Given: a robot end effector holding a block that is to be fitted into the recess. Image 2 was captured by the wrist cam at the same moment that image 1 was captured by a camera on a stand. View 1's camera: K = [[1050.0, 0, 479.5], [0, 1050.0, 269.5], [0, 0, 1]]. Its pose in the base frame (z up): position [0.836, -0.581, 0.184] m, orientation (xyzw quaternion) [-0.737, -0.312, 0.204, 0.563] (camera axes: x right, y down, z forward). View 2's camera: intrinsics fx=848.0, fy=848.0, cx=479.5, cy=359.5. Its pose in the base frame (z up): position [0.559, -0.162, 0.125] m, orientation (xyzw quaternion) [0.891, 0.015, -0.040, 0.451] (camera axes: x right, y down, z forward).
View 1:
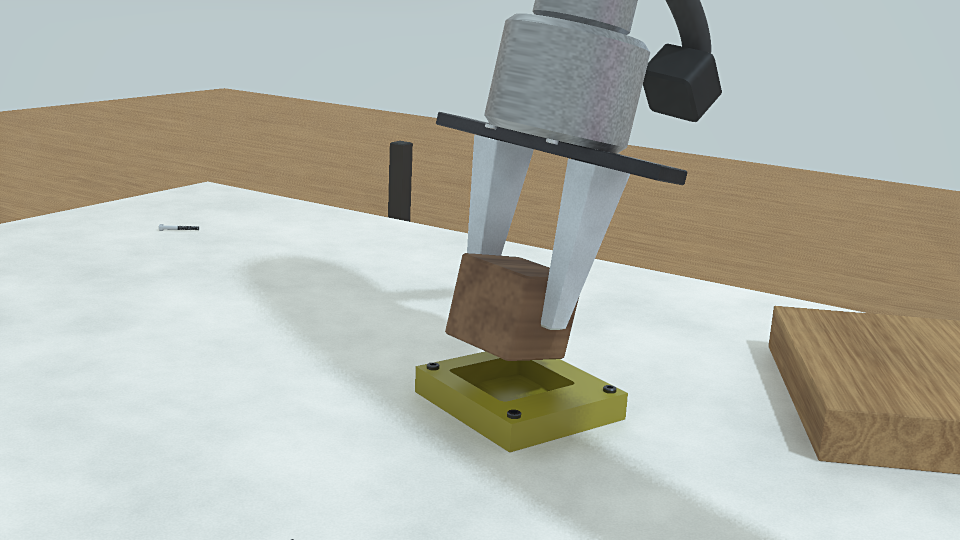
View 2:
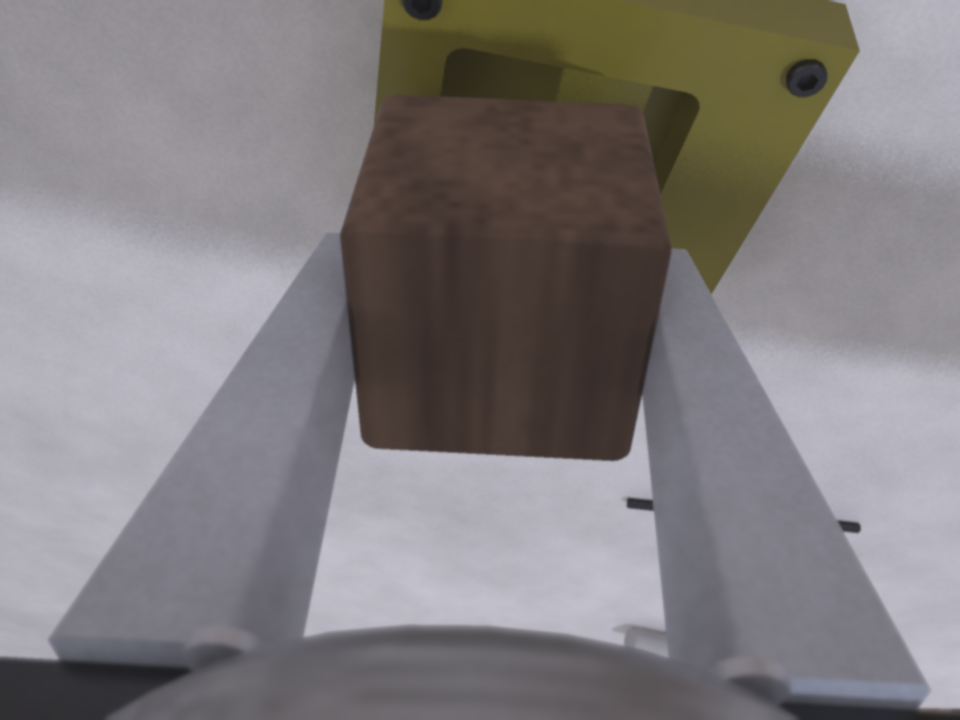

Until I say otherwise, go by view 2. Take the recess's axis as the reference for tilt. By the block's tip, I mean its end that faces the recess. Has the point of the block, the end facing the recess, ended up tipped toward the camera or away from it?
Away from it
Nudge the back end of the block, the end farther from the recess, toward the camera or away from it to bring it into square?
Away from it
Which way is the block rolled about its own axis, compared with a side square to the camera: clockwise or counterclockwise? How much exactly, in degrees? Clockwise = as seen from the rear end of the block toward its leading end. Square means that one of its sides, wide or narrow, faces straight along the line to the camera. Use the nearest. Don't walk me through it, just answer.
0 deg
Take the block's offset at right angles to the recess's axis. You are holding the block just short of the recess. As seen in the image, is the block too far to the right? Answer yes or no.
No
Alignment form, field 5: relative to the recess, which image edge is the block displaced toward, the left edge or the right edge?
Left edge
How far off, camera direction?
1.1 mm too close to the camera.
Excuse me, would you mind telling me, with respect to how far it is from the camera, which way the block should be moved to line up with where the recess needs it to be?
Farther from the camera
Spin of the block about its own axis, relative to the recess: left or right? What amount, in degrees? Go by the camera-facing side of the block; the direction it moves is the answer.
9 deg left
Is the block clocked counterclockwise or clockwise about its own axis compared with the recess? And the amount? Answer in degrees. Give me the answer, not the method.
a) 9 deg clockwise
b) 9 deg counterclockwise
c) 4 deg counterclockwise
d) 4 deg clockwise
b
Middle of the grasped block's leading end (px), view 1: (504, 346)
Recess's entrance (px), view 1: (511, 376)
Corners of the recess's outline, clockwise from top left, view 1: (446, 369), (519, 353), (577, 383), (502, 402)
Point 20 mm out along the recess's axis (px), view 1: (514, 333)
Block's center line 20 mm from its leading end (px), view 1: (514, 302)
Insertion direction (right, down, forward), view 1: [-0.05, 0.96, 0.28]
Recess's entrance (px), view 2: (547, 170)
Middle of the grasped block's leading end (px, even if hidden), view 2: (506, 211)
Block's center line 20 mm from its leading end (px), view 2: (503, 285)
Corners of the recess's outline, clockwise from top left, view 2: (447, 44), (705, 96), (625, 268), (418, 231)
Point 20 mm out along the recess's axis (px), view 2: (543, 255)
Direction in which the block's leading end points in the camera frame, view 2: [0.05, -0.66, 0.75]
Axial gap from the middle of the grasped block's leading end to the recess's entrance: 11.9 mm
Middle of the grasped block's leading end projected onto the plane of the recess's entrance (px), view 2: (511, 162)
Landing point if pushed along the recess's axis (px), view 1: (502, 371)
